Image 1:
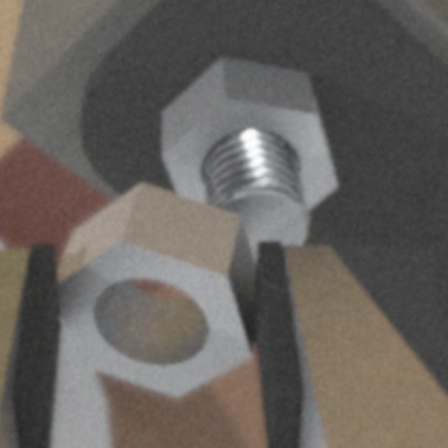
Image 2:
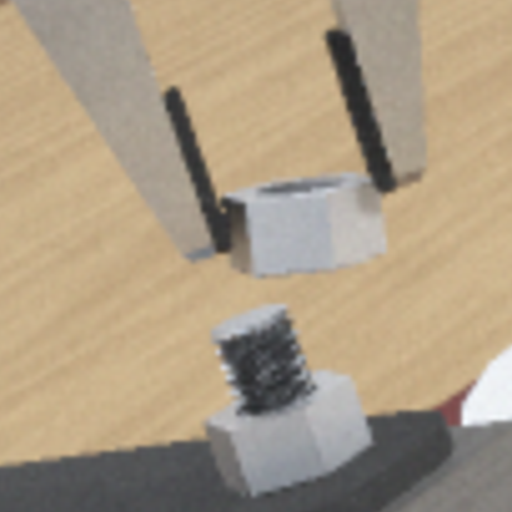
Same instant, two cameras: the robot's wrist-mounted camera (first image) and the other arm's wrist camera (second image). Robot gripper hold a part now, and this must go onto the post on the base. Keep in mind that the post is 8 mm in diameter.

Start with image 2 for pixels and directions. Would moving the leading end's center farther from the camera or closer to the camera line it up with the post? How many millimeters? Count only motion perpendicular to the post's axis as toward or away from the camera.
0 mm
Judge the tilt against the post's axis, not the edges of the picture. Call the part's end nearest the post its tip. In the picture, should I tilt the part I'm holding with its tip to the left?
No
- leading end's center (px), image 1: (169, 259)
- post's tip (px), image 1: (258, 231)
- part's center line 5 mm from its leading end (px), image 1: (155, 305)
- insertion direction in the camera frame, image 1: [0.00, -0.56, 0.83]
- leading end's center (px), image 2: (308, 262)
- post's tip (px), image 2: (248, 319)
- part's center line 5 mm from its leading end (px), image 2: (301, 207)
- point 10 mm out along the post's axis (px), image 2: (212, 215)
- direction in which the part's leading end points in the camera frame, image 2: [0.13, 0.94, 0.32]
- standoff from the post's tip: 3 mm
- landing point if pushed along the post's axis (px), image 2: (318, 293)
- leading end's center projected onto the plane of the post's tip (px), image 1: (168, 234)
